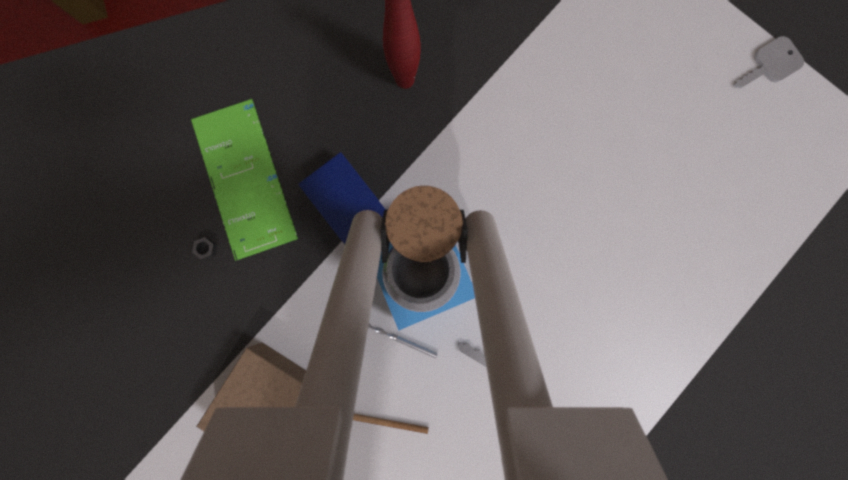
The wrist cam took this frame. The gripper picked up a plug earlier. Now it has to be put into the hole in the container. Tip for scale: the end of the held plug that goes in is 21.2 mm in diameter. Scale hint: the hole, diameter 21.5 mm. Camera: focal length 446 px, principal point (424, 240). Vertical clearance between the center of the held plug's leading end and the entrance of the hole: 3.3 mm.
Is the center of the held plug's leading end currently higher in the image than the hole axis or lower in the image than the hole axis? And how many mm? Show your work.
Bottom at (424, 235), hole at (420, 269)
Gap along the axis ≈ 3.3 mm
Pushed straight in, it lands at (424, 236)
Its miss has a component of 33.3 px toward the top of the picture
Scale that way ≈ 2.66 px/mm
Offset = 33.3 / 2.66 = 12.5 mm
Final answer: higher, 12.5 mm
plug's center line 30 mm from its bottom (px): (424, 224)
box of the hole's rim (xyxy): [392, 241, 449, 298]
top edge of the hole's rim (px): (420, 241)
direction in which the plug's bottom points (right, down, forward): [0.00, 0.09, 1.00]
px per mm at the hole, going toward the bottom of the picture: 2.7
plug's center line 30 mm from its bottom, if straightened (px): (424, 224)
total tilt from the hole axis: 0°
